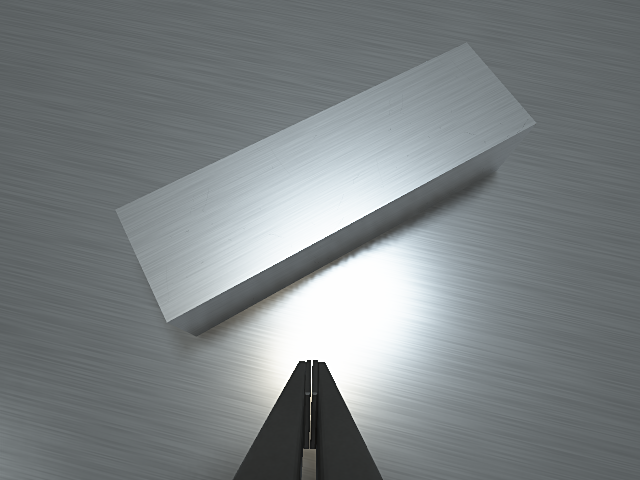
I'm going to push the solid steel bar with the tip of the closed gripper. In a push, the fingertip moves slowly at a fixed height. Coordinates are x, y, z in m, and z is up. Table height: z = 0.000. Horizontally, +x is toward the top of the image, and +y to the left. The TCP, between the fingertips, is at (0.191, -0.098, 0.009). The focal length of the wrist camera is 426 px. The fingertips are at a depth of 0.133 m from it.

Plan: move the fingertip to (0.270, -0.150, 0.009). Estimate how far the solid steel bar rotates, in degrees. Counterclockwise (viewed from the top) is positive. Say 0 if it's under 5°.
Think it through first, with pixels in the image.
The push goes from (311, 383) to (448, 162).
In the image, it goes mostly up.
The center of mass is at (333, 187). Projected to the push's height, it's at (332, 195).
The push's line passes right of the center of mass.
Pushing up, right of the center of mass, turns it counterclockwise.
Answer: 12
